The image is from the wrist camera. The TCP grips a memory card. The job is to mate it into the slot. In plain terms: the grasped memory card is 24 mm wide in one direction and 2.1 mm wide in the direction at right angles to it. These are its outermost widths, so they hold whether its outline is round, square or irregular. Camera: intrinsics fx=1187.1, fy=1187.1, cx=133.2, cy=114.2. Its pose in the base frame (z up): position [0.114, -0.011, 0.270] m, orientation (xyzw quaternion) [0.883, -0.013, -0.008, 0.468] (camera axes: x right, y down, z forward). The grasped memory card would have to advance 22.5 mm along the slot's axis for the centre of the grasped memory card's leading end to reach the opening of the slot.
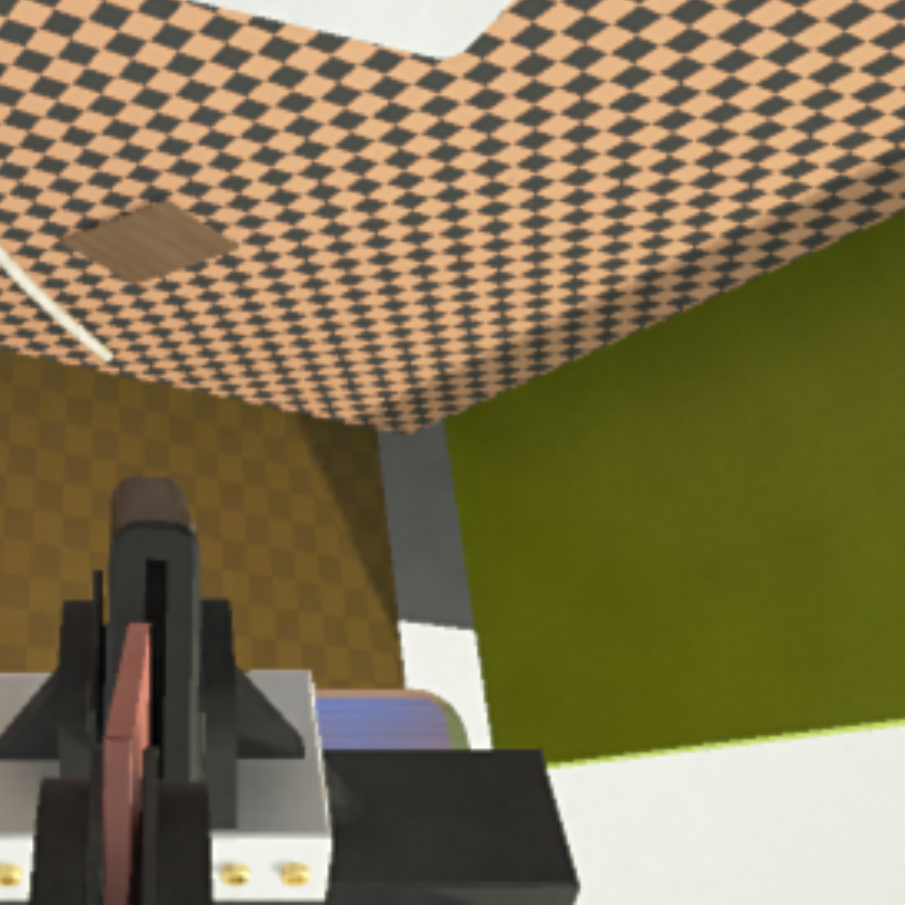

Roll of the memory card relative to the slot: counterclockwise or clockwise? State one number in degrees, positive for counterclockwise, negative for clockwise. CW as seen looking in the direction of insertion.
0

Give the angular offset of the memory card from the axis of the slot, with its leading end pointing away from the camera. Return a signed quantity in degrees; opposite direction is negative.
0

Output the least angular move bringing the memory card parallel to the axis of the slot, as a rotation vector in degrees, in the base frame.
[0, 2, -3]

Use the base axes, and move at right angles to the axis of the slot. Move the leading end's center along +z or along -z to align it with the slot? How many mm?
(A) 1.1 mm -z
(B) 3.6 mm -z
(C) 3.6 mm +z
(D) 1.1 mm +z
A

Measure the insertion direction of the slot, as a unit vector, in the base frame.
[-0.04, -0.90, -0.43]

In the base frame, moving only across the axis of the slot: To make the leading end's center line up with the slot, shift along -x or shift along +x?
+x

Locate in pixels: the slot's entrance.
x=154, y=668

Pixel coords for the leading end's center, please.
x=136, y=750

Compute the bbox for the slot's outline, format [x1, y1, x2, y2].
[140, 559, 167, 779]

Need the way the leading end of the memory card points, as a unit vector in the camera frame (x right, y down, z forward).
[0.05, 0.16, 0.99]

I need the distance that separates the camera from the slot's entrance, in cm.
15.4 cm

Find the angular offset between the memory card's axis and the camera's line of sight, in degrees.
19

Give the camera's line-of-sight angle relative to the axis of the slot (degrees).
16

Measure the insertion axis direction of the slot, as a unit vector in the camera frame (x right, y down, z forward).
[-0.01, 0.15, 0.99]

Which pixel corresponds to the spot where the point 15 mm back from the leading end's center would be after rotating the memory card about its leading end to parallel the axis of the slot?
x=138, y=815

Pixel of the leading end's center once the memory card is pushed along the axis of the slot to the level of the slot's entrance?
x=134, y=678
